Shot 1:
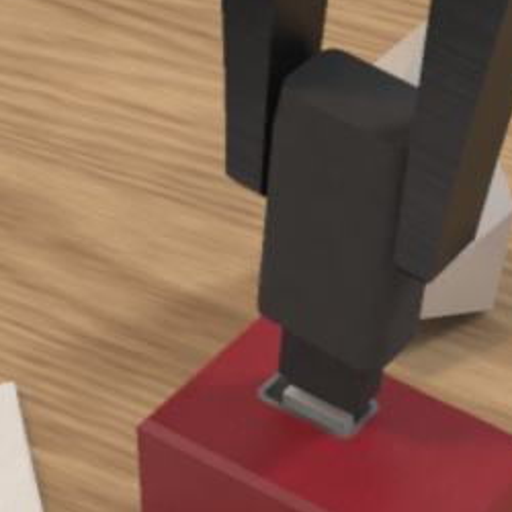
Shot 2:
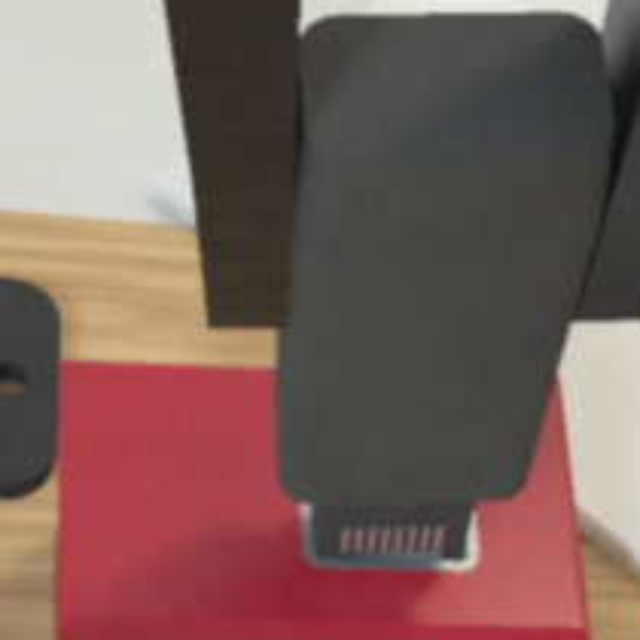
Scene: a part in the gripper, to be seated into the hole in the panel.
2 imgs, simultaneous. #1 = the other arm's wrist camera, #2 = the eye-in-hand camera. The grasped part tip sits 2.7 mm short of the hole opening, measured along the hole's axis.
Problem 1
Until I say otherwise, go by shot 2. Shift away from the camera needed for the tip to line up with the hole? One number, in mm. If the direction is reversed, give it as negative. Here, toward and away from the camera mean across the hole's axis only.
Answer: 1.5
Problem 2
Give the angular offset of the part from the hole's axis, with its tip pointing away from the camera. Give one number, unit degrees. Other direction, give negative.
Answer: 2
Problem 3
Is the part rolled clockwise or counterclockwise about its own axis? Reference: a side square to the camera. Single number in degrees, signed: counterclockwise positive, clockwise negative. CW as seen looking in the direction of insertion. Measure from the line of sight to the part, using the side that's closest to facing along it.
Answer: 11
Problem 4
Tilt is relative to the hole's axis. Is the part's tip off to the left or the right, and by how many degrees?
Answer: The right, 5°
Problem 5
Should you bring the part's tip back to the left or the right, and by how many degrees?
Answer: The left, 5°
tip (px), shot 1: [328, 382]
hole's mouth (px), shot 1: [317, 400]
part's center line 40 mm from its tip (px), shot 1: [359, 152]
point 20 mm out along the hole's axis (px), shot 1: [320, 286]
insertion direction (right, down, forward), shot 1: [-0.05, 0.75, 0.66]
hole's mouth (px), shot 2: [389, 525]
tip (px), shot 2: [387, 522]
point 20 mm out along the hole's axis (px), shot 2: [434, 384]
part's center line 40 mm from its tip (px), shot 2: [439, 184]
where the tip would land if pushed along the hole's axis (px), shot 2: [381, 538]
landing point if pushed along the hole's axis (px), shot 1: [327, 396]
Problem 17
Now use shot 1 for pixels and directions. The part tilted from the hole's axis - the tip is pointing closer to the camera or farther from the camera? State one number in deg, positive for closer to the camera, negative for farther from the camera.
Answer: -3
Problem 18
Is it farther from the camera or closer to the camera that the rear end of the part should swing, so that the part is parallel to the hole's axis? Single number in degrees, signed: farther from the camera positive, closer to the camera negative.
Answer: 3
